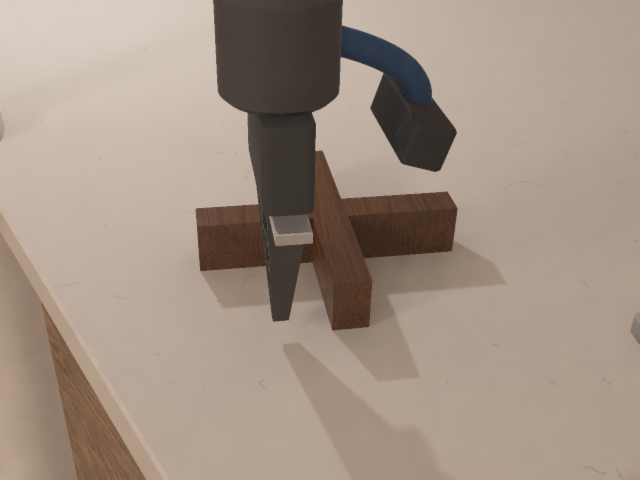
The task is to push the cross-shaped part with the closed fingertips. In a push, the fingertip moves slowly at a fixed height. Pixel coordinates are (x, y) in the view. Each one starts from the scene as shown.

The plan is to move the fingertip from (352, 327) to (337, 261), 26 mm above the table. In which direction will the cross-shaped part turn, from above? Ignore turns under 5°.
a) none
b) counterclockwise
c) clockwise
a

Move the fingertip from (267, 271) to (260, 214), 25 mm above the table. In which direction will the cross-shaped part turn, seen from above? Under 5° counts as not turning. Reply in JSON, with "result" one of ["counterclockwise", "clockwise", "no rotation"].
{"result": "clockwise"}

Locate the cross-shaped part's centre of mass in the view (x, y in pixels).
(326, 230)
